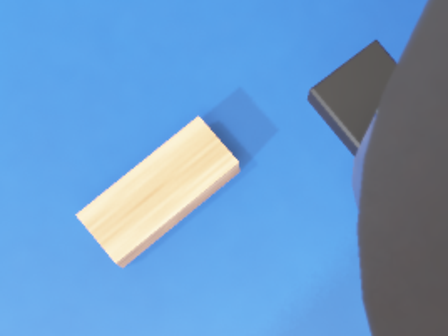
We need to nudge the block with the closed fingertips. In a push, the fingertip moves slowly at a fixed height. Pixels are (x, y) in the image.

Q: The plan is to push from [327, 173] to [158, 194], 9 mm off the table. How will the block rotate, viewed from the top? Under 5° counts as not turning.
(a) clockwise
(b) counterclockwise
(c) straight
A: b
